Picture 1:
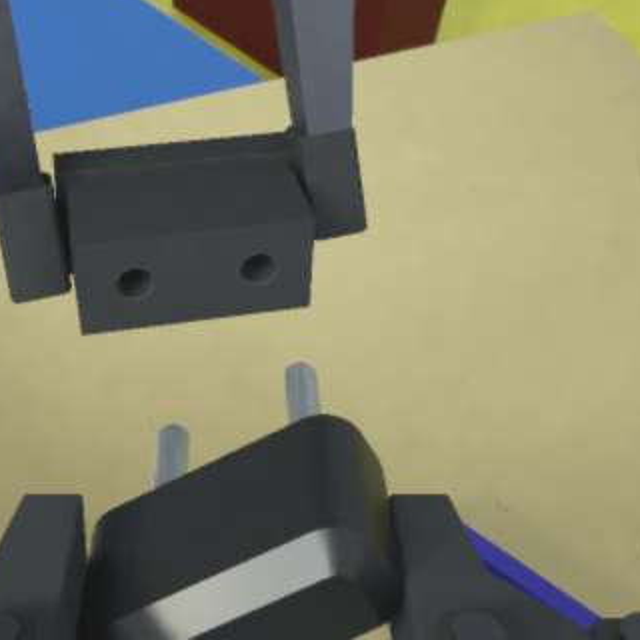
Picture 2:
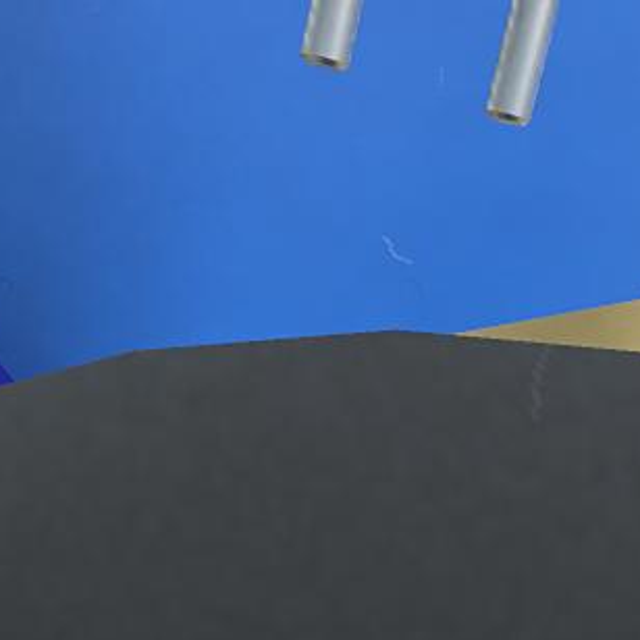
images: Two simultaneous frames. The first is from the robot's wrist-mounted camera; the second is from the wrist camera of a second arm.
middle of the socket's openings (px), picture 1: [197, 277]
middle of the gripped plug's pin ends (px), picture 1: [236, 405]
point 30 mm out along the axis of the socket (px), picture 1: [239, 417]
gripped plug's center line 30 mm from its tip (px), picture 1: [236, 579]
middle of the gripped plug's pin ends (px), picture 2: [417, 94]
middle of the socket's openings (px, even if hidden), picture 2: [406, 397]
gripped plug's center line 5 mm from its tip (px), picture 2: [430, 38]
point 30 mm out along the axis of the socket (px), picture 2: [418, 68]
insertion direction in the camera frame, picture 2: [-0.04, 1.00, 0.06]
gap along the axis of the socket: 27.7 mm
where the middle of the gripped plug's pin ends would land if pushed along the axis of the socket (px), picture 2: [406, 397]
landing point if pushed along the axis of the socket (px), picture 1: [197, 277]

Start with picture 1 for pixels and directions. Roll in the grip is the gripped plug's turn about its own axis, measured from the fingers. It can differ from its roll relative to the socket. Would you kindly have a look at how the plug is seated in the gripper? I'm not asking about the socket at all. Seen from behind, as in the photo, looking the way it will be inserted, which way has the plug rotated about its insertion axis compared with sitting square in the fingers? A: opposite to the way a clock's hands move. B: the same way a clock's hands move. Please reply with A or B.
A

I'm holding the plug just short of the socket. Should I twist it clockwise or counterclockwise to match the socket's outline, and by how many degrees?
Clockwise, 30 degrees.

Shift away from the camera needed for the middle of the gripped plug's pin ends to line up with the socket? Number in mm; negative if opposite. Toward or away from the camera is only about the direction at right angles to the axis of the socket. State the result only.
0.0

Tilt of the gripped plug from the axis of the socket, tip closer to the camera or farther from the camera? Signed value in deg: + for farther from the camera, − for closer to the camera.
10

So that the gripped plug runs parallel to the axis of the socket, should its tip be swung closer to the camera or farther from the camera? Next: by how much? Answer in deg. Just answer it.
closer, 10°

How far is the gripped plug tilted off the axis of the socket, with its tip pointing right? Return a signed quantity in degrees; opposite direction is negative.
10

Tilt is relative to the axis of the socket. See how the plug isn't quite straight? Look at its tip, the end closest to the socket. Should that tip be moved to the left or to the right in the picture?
Left
